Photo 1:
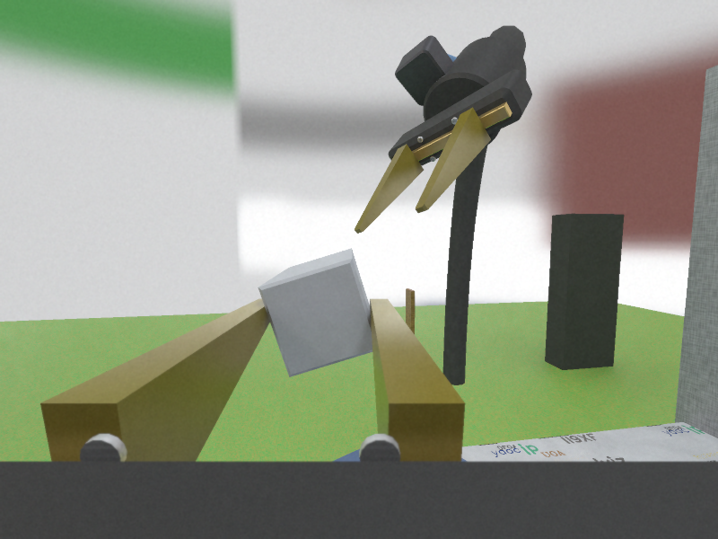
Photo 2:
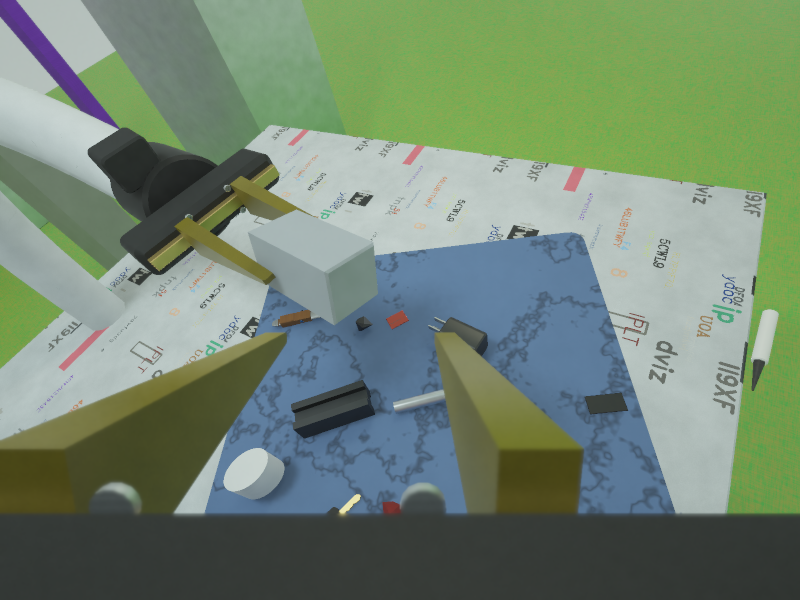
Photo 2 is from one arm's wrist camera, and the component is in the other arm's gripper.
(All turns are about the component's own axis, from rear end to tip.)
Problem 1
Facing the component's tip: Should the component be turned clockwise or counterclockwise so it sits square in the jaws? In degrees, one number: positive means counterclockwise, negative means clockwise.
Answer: 17

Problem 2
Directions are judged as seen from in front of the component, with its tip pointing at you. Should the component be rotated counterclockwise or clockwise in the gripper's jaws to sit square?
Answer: Counterclockwise
